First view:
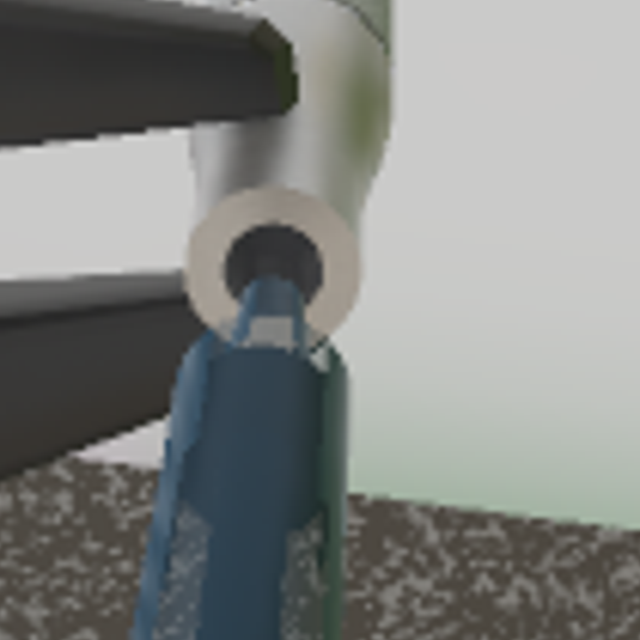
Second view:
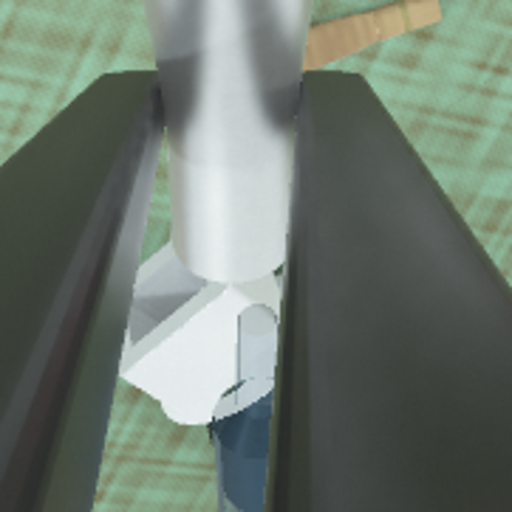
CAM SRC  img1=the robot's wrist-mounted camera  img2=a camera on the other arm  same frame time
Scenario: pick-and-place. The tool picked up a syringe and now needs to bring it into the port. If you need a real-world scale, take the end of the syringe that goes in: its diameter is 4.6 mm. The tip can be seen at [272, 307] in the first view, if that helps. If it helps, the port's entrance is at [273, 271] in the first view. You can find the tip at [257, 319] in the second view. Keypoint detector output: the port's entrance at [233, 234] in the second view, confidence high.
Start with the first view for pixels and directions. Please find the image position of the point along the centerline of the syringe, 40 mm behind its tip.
[242, 591]
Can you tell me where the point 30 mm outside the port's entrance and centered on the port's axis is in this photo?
[254, 461]
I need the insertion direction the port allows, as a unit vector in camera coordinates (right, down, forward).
[-0.02, -0.35, 0.93]
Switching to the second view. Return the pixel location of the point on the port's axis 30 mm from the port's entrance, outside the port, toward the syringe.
[238, 446]
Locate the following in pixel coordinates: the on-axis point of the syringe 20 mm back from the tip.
[262, 453]
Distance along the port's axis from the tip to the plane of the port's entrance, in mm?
12 mm
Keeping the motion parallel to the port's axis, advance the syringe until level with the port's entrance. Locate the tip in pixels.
[256, 228]
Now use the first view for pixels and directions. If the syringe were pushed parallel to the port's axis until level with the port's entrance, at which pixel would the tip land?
[279, 239]
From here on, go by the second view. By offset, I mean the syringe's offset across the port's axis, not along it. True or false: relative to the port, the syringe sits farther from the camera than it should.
True
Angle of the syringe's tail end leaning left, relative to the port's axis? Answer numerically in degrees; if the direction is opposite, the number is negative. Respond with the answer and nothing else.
-1
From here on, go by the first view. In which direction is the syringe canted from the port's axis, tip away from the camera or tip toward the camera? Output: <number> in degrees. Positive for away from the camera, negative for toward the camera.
1
